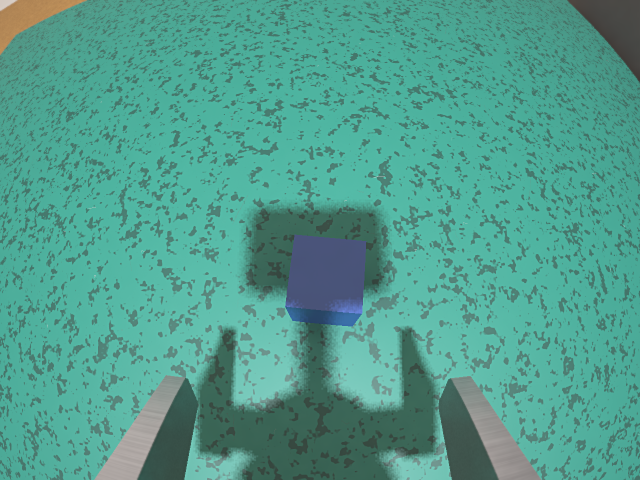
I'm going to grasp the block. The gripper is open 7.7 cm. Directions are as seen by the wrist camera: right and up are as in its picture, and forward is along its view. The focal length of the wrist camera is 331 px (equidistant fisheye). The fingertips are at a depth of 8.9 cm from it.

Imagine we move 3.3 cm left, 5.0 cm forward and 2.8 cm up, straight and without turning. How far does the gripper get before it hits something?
About 4.6 cm
